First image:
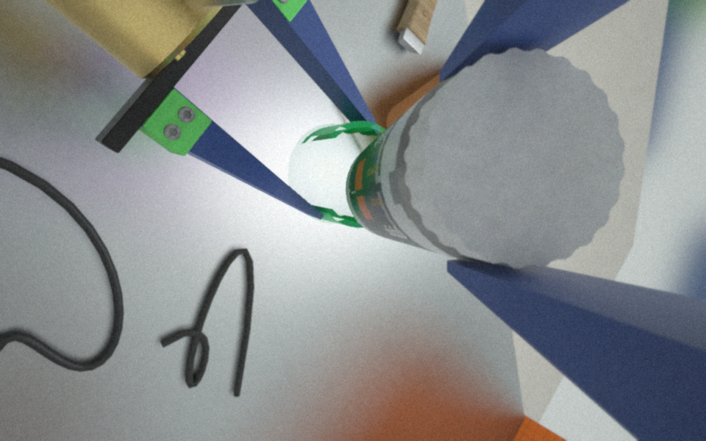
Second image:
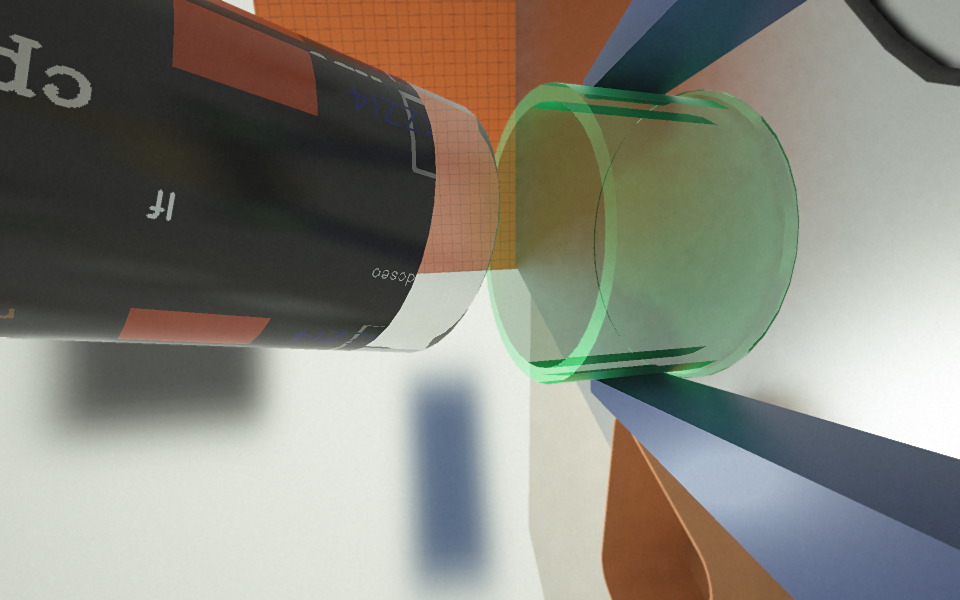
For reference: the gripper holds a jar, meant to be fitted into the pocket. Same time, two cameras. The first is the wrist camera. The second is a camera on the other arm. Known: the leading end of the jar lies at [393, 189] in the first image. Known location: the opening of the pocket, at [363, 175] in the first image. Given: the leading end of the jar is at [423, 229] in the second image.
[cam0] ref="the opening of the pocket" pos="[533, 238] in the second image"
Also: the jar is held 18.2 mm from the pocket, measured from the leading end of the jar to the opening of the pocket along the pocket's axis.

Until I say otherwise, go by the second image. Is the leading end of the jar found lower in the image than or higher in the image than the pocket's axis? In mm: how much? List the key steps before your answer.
Leading end at [423, 229], pocket at [533, 238]
Gap along the axis ≈ 18.2 mm
Pushed straight in, it lands at [517, 230]
Its miss has a component of 7.9 px toward the top of the picture
Scale that way ≈ 5.53 px/mm
Offset = 7.9 / 5.53 = 1.4 mm
=> Higher, 1.4 mm
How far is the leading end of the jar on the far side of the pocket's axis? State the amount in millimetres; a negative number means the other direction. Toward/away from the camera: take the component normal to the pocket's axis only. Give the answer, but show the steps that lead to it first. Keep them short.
The second image: leading end at [423, 229], pocket at [533, 238]
The first image: leading end at [393, 189], pocket at [363, 175]
Let g be the gap along the axis, d the offset away from the second image's camera, and s the offset downward in the second image
s ≈ -1.4 mm
In the second image it looks 19.4 mm out along the axis: 0.9 g + 0.43 d = 19.4
In the first image it looks 5.7 mm across the axis (down is positive): 0.66 d - 0.75 s = 5.7
Solving: g = 18.2 mm, d = 7.0 mm
=> 7.0
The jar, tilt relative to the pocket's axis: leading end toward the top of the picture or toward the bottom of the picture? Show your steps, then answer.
Leading end at [423, 229]
50 mm back along its center line: [63, 148]
If it were straight, that would be at [85, 227]
The difference has a component of 69.0 px toward the top of the picture
At about 7.88 px/mm, that's 69.0 / 7.88 = 8.8 mm
Its back end leans asin(8.8 / 50) = 10° that way, so its leading end points toward the bottom of the picture
=> Down
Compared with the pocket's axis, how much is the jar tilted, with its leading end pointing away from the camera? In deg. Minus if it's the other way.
21
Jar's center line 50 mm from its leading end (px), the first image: [433, 180]
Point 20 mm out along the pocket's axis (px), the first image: [388, 176]
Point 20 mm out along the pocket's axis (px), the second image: [422, 238]
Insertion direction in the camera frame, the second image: [0.94, -0.04, 0.33]
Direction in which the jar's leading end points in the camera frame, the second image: [0.75, 0.10, 0.65]
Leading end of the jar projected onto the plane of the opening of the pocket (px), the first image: [370, 187]
